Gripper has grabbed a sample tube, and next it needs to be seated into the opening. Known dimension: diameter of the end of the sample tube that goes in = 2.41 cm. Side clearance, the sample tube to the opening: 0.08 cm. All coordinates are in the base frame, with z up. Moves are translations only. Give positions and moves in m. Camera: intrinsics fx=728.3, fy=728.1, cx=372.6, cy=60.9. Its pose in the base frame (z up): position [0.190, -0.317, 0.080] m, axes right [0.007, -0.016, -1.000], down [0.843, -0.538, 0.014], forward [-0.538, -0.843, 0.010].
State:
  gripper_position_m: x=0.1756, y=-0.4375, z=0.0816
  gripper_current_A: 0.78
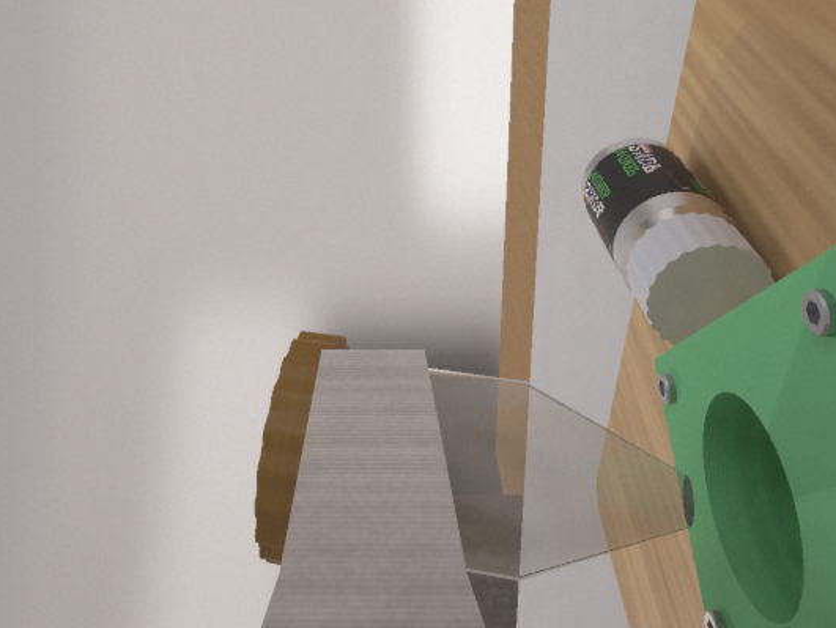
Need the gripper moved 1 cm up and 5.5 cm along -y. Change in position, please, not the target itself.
x=0.0000, y=-0.0550, z=0.0100
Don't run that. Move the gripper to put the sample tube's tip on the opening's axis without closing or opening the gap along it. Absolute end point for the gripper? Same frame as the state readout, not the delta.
x=0.1756, y=-0.4350, z=0.0816
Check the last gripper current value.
0.78 A
